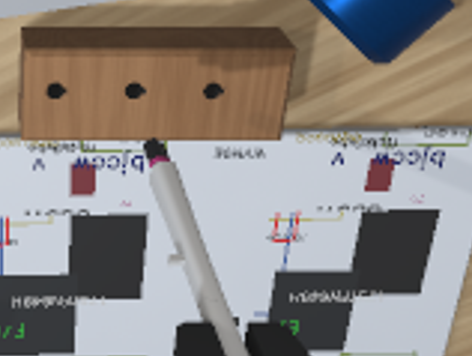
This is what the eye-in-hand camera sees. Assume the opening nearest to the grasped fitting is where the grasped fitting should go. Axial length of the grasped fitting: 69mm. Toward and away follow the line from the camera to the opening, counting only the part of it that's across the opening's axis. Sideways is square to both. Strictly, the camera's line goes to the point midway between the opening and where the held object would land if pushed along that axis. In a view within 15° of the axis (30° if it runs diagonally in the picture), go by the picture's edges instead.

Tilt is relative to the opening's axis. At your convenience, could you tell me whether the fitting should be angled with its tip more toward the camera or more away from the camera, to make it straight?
Away

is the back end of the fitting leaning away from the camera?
yes
